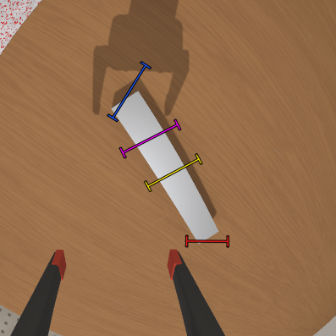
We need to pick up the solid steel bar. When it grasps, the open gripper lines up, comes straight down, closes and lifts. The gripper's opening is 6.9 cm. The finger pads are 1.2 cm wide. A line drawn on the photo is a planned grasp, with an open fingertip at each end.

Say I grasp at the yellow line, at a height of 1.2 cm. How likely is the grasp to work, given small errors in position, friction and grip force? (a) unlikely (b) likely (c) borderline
b
